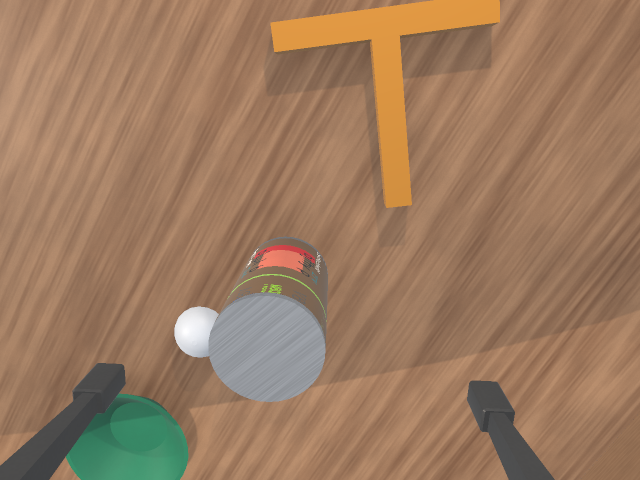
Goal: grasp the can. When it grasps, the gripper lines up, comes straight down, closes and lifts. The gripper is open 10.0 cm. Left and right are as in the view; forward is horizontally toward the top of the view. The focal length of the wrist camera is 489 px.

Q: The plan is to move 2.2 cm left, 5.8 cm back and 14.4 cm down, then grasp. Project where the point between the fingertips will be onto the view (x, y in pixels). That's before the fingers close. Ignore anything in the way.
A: (278, 336)

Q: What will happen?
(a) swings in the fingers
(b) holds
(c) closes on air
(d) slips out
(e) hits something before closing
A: b

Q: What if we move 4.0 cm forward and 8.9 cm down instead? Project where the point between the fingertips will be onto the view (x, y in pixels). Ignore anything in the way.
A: (309, 192)

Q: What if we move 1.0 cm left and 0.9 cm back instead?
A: (263, 407)
